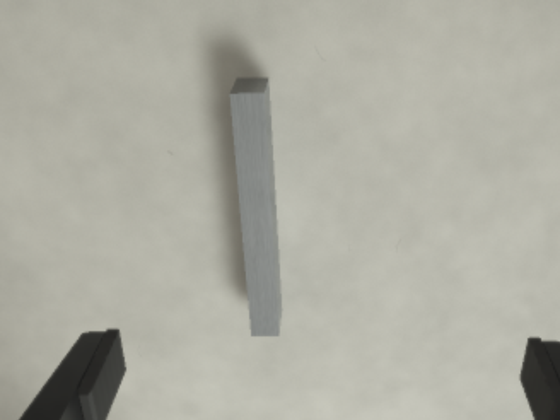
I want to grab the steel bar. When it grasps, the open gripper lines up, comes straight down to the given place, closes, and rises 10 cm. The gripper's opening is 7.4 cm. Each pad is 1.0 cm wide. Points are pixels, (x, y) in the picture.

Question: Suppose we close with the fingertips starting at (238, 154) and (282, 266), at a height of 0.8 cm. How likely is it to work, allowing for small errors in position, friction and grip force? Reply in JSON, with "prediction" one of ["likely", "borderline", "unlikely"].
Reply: {"prediction": "unlikely"}
